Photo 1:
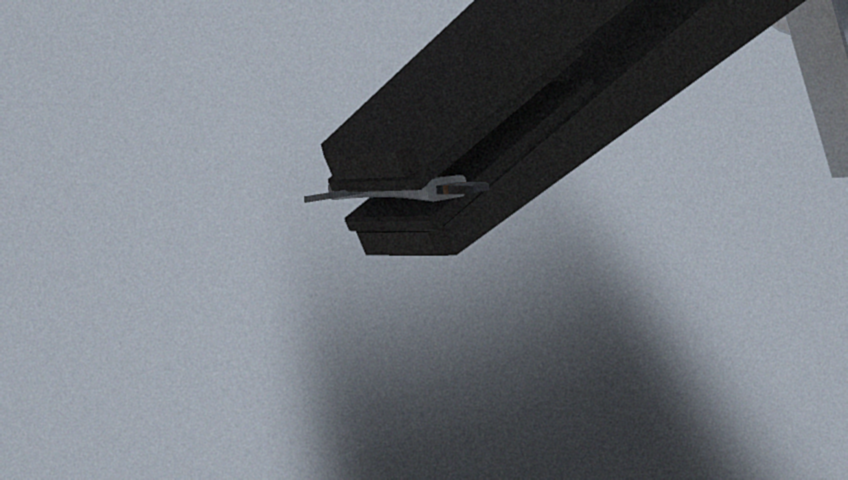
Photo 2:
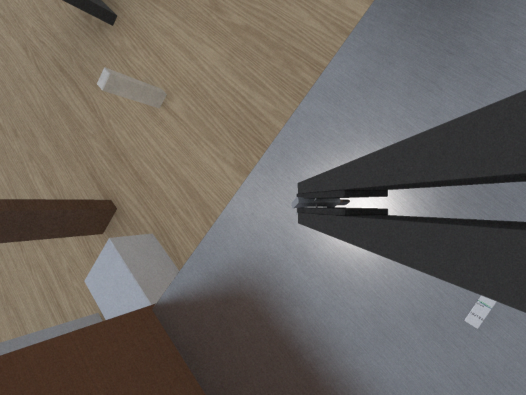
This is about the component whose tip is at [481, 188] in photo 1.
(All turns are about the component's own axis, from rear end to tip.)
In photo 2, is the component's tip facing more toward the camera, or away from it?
away
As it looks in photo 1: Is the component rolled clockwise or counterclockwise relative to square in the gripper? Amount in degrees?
clockwise, 23 degrees
